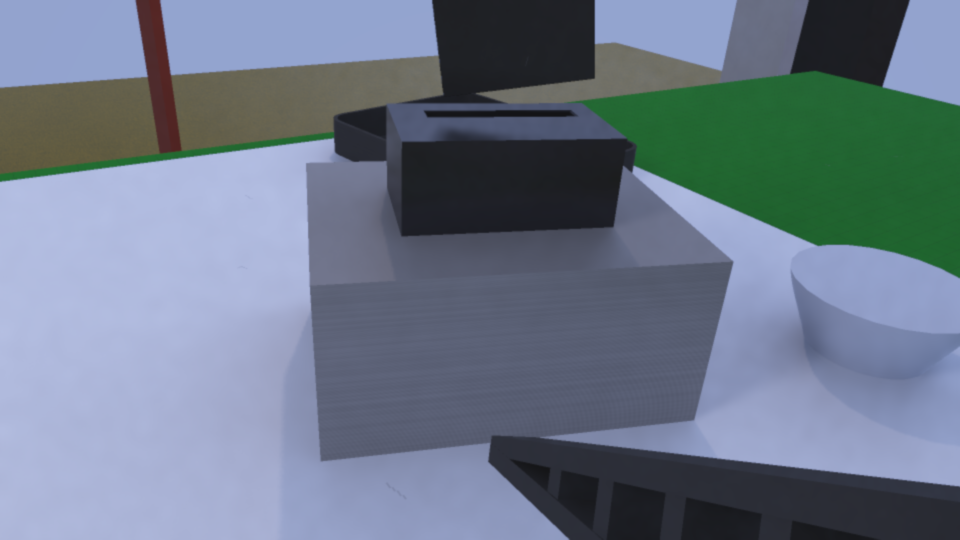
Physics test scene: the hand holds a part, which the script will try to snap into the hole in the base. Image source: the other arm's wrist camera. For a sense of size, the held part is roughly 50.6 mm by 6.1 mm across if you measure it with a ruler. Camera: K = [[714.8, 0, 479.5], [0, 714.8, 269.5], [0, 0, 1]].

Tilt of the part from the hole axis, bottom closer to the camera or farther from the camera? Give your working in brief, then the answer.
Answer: If it were straight, the part would be seen about 77° from end-on
It's seen about 72° from end-on
Its rear end leans 77 - 72 = 5° closer to the camera, so its bottom points farther from the camera
Final answer: Farther
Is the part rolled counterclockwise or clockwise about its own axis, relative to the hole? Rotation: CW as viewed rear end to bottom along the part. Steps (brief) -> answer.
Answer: Across its bottom, its midline runs from (443, 94) to (593, 76)
Matched to the hole, that would run from (444, 97) to (590, 73)
So it's rolled about 7° clockwise
Final answer: Clockwise
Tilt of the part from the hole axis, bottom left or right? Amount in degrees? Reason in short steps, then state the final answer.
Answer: Bottom at (518, 85)
20 mm back along its center line: (514, 23)
If it were straight, that would be at (523, 22)
The difference has a component of 8.8 px left
At about 3.13 px/mm, that's 8.8 / 3.13 = 2.8 mm
Its rear end leans asin(2.8 / 20) = 8° that way, so its bottom points right
Final answer: 8° right
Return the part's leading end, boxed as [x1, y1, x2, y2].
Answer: [442, 73, 595, 97]
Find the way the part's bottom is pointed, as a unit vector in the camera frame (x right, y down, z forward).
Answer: [0.09, 0.84, 0.53]
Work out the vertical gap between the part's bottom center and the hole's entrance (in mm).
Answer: 10.6
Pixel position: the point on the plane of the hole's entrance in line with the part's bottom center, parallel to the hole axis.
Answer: (515, 116)
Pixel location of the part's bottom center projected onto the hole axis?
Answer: (504, 82)
